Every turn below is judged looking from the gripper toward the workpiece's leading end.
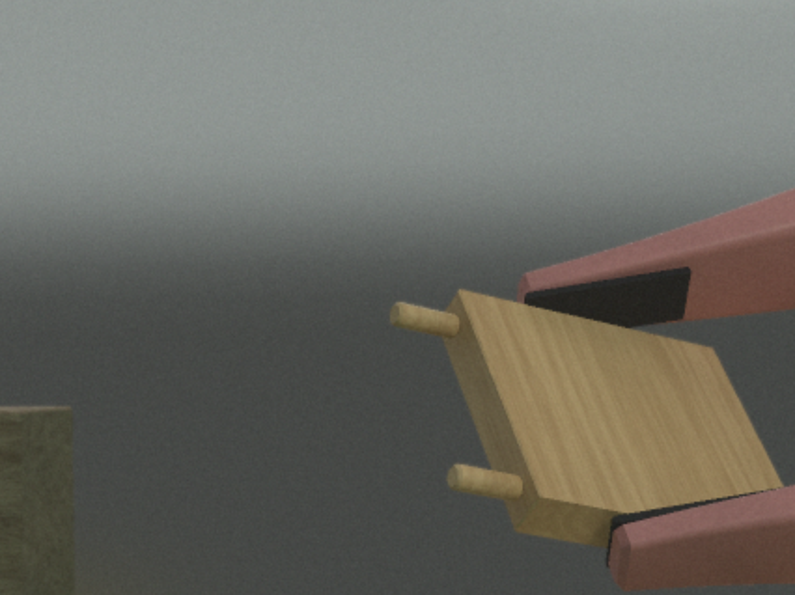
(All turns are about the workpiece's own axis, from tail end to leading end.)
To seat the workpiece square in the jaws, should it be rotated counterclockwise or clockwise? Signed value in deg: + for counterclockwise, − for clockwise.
3
